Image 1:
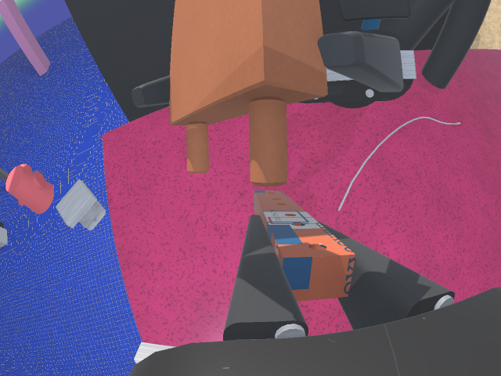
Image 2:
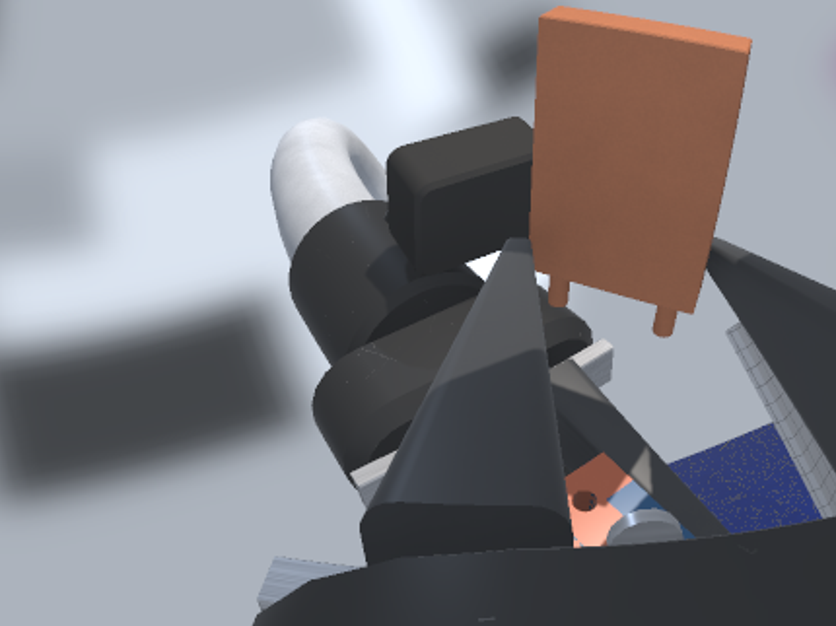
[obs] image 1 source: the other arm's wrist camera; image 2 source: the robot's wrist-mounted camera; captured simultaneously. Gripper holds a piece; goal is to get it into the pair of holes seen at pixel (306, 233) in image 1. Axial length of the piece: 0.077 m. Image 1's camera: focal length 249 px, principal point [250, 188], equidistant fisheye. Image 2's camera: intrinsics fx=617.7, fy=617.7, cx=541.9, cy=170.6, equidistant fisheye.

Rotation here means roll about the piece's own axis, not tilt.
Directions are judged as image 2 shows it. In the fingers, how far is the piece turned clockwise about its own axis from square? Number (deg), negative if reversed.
24.6
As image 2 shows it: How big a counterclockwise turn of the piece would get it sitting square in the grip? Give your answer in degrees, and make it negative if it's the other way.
24.6
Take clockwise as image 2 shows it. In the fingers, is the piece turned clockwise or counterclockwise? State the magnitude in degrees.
Clockwise, 24.6°
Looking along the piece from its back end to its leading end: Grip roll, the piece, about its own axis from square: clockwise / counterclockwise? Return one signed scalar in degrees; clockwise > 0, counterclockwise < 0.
24.6
